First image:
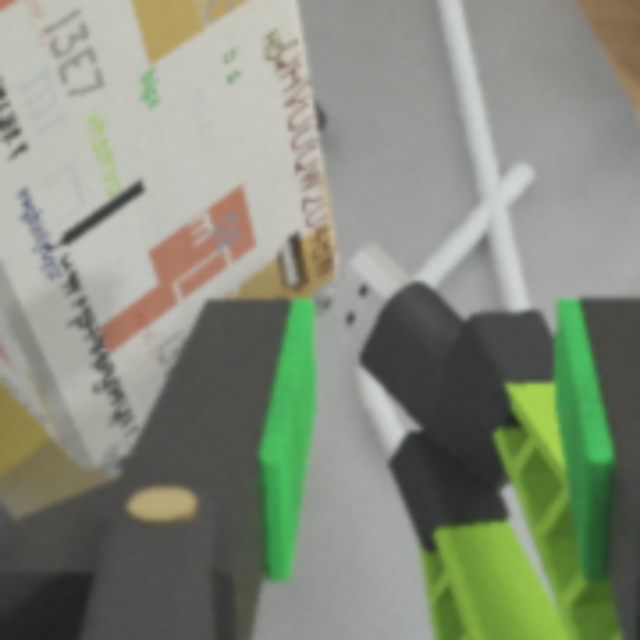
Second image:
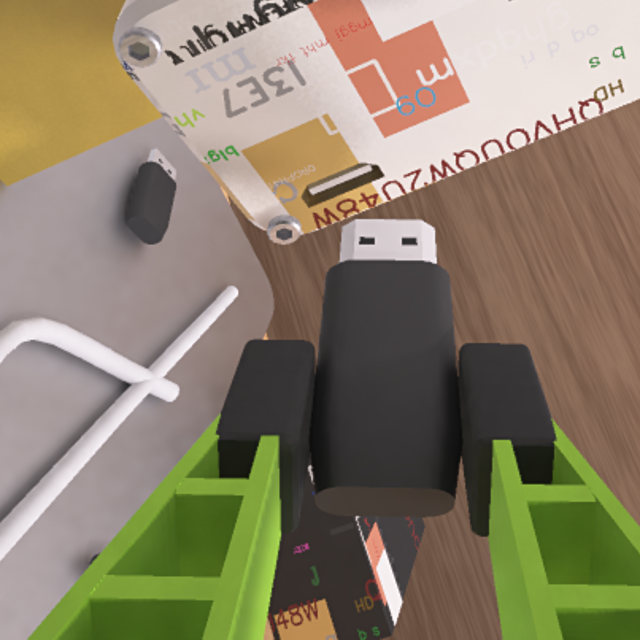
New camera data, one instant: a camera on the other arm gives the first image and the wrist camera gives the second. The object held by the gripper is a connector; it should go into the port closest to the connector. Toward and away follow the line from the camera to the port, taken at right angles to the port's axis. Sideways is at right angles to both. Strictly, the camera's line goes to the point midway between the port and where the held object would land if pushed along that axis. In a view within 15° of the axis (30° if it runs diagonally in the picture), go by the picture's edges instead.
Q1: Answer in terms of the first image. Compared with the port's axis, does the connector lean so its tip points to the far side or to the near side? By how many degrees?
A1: Near side, 8°
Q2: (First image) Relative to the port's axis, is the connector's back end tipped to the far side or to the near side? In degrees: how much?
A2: Far side, 8°
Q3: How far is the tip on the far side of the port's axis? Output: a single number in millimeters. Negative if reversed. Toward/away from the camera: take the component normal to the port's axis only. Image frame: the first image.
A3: -5.3
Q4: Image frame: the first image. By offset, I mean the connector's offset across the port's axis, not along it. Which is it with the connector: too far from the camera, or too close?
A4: Too close to the camera, 5.3 mm.
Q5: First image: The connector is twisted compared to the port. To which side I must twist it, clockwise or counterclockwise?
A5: Counterclockwise
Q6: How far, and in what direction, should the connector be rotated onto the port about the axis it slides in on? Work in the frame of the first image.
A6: 24 degrees counterclockwise
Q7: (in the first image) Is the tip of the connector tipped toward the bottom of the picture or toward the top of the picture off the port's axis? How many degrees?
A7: Up, 3°
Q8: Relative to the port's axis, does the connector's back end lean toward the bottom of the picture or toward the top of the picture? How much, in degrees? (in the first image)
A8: Down, 3°
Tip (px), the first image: (348, 279)
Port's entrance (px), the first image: (292, 265)
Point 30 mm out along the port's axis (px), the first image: (425, 387)
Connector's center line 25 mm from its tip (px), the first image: (464, 397)
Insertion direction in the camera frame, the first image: [-0.67, -0.59, 0.44]
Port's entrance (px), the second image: (340, 183)
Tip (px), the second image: (388, 228)
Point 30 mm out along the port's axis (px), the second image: (355, 343)
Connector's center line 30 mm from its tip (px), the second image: (385, 432)
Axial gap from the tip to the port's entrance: 11.6 mm
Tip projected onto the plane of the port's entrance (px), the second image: (379, 176)
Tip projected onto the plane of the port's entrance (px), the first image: (297, 234)
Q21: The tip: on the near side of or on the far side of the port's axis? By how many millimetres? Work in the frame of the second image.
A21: Near side, 0.3 mm
